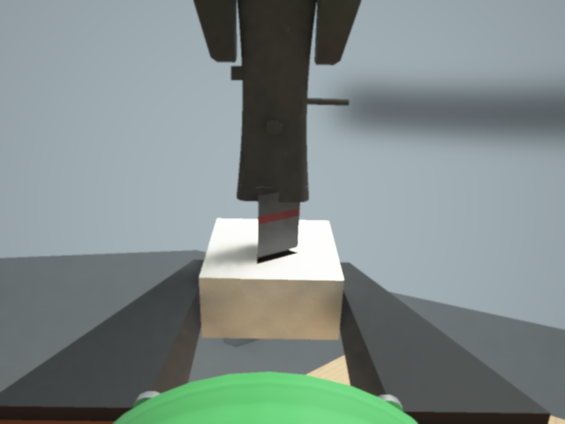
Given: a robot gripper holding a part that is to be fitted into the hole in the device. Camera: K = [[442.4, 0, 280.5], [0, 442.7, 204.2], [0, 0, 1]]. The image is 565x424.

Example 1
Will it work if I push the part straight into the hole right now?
Yes. It's lined up and straight, so slide it straight in.
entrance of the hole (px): (271, 252)
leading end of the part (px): (271, 247)
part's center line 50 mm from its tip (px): (275, 78)
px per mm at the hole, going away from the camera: 1.6
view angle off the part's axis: 63°
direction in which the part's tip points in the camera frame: [-0.03, 0.93, 0.37]
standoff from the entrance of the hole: 1.8 mm
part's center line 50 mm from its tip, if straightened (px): (275, 78)
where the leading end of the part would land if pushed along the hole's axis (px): (271, 252)
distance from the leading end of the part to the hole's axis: 0.1 mm
